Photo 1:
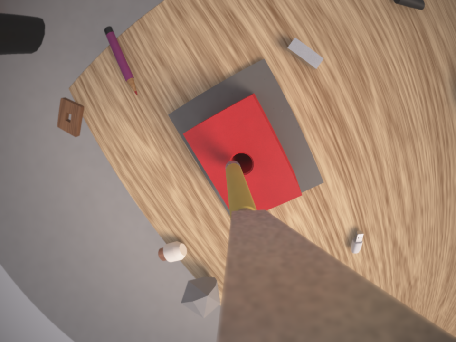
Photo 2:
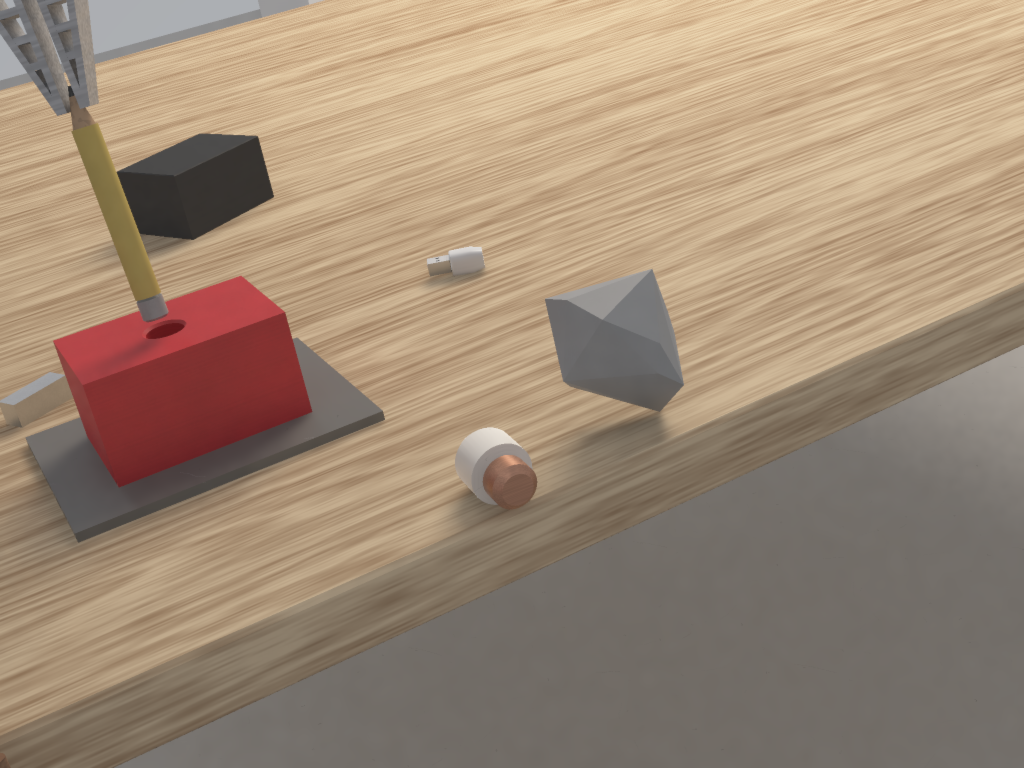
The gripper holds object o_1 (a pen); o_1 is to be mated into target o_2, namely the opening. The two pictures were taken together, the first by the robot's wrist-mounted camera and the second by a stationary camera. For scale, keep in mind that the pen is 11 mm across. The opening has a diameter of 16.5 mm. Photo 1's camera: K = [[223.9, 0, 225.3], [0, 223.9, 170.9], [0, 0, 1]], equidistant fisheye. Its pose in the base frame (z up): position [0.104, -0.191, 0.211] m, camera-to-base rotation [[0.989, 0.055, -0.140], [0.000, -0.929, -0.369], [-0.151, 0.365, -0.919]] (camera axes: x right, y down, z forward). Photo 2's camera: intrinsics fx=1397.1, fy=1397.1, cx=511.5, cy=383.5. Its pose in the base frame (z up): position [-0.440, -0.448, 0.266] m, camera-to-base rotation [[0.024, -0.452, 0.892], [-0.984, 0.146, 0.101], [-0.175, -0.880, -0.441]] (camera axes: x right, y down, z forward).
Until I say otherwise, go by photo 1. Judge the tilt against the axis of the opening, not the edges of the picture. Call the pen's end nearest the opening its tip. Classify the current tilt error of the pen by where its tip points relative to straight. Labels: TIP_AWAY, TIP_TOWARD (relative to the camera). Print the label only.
TIP_AWAY

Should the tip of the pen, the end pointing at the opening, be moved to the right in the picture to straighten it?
Yes

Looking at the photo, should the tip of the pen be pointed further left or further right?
It should be pointed further right.

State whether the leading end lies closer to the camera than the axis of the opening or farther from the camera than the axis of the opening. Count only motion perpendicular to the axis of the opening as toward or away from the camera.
farther

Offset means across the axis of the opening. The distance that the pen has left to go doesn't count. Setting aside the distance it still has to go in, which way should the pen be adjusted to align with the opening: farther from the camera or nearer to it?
Nearer
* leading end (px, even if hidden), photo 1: [232, 167]
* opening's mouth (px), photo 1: [241, 164]
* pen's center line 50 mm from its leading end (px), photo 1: [238, 190]
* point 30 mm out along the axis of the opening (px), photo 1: [237, 179]
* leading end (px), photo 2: [156, 318]
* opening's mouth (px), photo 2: [164, 329]
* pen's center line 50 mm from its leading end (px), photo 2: [113, 203]
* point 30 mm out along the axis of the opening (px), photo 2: [143, 263]
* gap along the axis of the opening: 7.5 mm
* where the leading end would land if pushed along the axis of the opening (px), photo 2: [161, 334]
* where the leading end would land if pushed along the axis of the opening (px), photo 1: [233, 164]

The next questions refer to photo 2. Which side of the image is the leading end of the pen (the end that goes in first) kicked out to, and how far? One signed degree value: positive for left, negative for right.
-3°

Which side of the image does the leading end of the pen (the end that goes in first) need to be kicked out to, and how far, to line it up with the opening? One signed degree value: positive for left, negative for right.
3°
